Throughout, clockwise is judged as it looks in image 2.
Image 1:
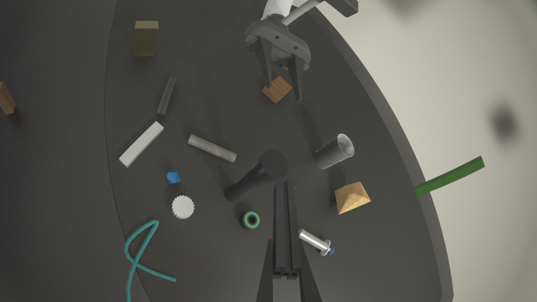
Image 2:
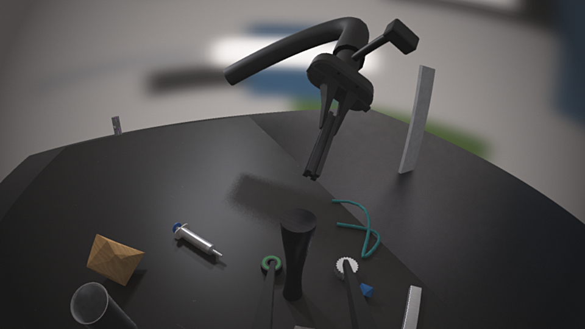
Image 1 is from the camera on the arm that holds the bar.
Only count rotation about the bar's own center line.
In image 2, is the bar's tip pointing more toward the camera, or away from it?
Toward
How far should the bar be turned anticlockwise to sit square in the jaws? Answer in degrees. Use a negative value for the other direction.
-9
